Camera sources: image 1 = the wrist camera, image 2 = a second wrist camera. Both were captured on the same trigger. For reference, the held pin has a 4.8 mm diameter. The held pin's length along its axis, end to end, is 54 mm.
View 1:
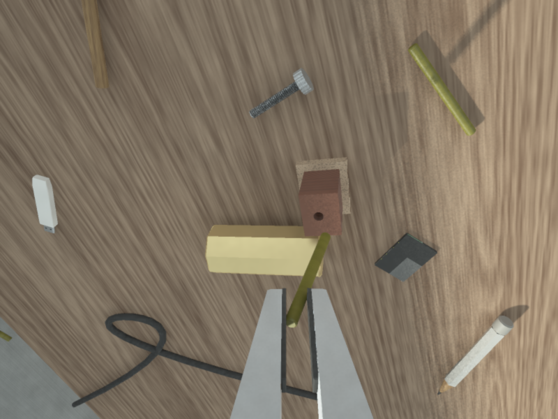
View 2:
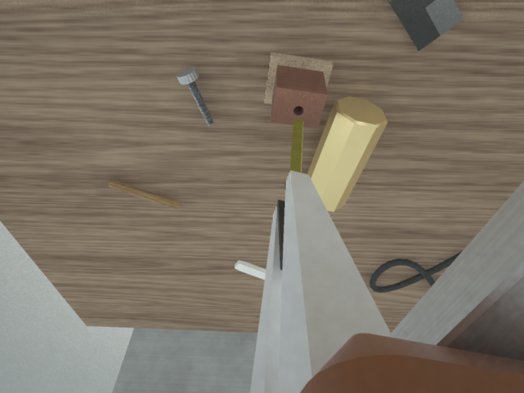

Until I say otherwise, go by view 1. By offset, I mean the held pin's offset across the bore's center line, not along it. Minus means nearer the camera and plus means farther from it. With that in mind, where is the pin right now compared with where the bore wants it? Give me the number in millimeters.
-2.6 mm
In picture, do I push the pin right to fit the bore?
No
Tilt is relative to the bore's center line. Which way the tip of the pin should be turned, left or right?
It should be turned to the left.
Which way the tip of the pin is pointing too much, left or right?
It points too much to the right.
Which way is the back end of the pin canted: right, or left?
It's canted left.
